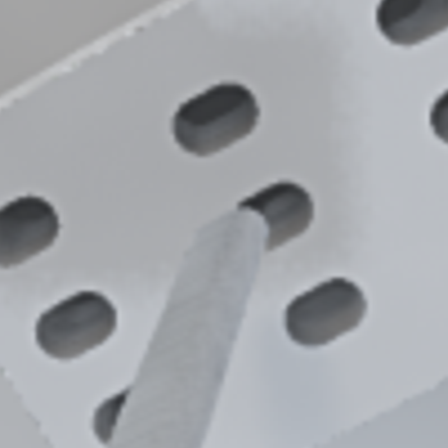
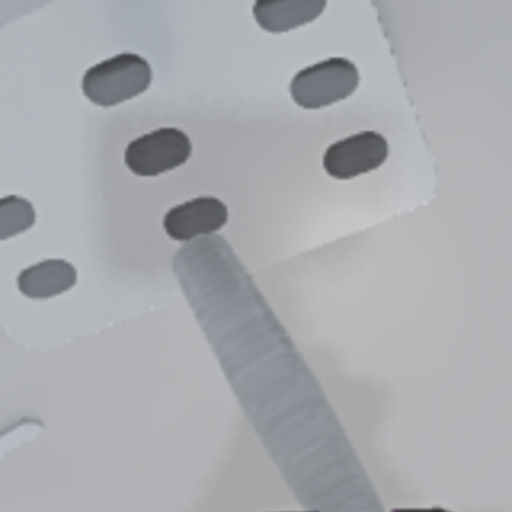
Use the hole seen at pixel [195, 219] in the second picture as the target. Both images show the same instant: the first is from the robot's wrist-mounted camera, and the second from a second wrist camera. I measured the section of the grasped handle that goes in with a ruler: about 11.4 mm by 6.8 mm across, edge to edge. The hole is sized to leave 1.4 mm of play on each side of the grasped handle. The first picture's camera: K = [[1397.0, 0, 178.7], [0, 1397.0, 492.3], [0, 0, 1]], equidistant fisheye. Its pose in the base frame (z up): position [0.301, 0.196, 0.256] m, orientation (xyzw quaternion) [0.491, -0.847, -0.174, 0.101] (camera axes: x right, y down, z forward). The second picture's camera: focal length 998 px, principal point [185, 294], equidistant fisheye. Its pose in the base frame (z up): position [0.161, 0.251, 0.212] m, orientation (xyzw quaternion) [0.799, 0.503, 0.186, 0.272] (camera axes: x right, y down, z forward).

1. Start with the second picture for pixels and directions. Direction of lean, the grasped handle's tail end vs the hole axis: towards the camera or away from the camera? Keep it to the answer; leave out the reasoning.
towards

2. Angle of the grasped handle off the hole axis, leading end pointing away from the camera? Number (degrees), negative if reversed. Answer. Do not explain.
11

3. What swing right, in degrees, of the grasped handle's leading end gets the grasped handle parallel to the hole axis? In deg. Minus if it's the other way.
12

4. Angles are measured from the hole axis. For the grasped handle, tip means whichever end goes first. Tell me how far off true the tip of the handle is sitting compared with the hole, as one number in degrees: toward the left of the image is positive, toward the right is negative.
12°

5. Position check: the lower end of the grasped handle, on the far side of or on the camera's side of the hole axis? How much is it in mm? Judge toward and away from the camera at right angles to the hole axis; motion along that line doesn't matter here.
camera's side, 11.6 mm
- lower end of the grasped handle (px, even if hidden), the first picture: [234, 225]
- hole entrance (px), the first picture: [215, 119]
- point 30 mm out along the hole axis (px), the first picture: [221, 149]
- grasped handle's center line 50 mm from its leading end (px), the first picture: [166, 413]
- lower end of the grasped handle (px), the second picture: [194, 248]
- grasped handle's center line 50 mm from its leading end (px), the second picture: [276, 389]
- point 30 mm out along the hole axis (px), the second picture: [200, 308]
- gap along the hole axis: 26.6 mm
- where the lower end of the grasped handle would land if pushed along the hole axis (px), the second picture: [190, 172]
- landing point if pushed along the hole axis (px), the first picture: [227, 190]

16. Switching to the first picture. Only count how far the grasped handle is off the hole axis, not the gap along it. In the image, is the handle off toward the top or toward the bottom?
Bottom

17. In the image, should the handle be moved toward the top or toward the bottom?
Top
